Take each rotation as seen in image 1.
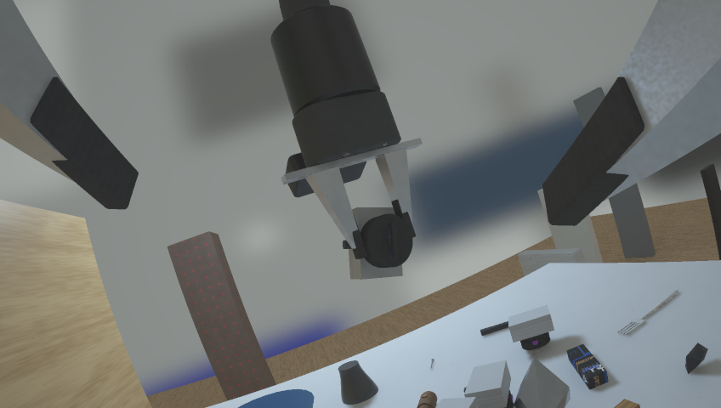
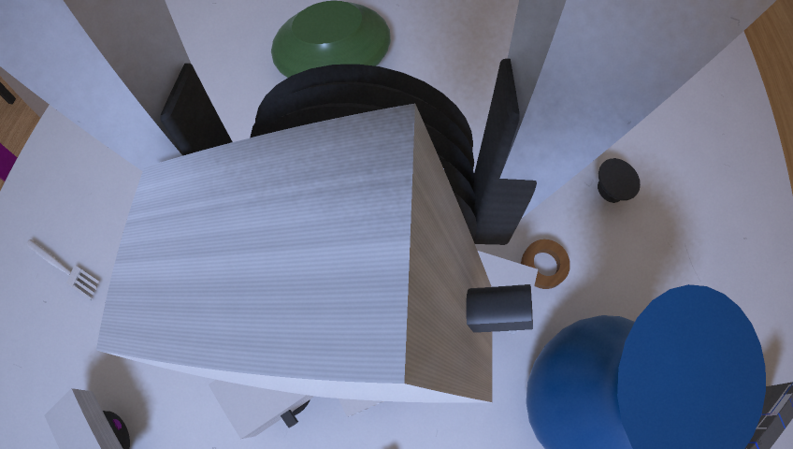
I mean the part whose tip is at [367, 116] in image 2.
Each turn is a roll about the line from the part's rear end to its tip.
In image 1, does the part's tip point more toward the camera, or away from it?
Toward

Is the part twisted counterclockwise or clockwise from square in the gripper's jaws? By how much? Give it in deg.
Clockwise, 17°
